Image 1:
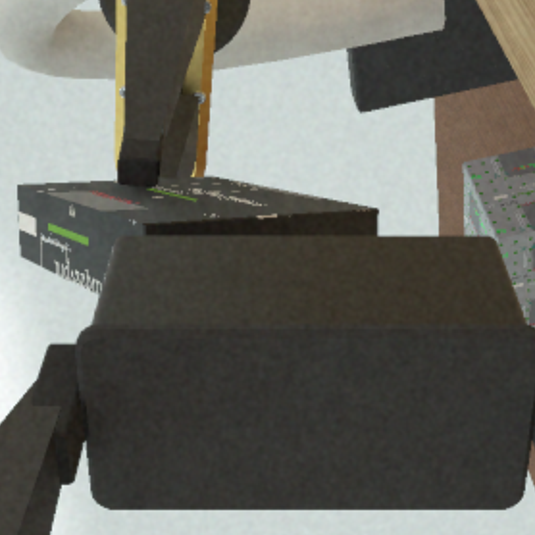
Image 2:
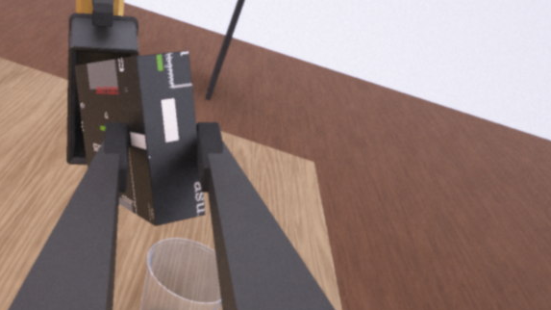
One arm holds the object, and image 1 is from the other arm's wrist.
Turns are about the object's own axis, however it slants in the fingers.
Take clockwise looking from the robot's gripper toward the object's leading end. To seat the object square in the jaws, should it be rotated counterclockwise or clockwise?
Clockwise

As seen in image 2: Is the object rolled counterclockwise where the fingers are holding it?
Yes

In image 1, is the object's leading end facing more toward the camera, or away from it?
Toward

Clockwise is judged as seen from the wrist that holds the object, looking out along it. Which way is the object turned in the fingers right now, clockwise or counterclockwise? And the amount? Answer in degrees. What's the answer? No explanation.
Counterclockwise, 7°
